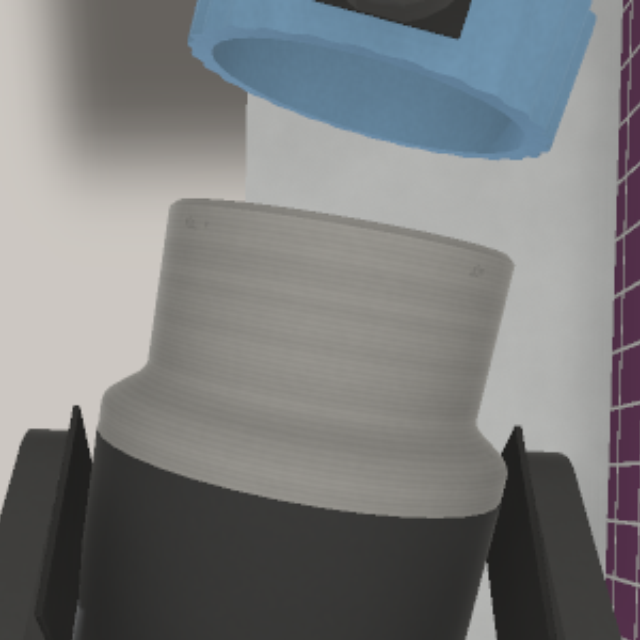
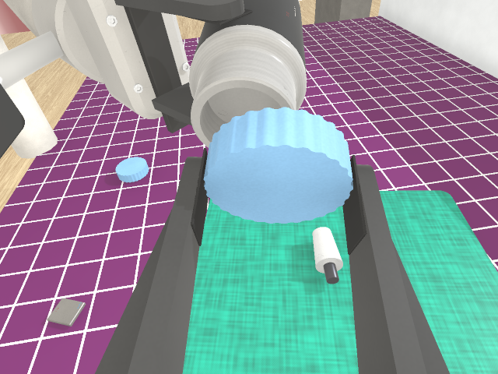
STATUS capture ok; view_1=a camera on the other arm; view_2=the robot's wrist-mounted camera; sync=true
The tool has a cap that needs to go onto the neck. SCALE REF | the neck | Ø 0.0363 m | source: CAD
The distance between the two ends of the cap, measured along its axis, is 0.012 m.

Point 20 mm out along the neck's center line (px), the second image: x=238, y=169
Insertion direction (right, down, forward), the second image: [0.06, -0.78, 0.62]
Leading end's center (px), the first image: x=366, y=101
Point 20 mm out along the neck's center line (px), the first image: x=380, y=21
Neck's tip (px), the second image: x=243, y=125
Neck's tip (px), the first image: x=340, y=231
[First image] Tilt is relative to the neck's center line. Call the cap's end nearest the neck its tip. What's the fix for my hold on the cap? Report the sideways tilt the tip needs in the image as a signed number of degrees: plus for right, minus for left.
6°
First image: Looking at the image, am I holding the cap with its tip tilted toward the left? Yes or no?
Yes
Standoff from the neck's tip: 15 mm
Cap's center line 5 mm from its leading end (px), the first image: x=380, y=55
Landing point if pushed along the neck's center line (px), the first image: x=340, y=238
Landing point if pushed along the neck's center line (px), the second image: x=277, y=126
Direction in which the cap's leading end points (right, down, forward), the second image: [0.06, -0.85, 0.53]
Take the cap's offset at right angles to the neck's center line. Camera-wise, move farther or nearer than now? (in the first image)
Nearer
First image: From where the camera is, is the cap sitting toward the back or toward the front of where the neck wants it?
back
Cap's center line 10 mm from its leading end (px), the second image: x=276, y=185
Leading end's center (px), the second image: x=277, y=158
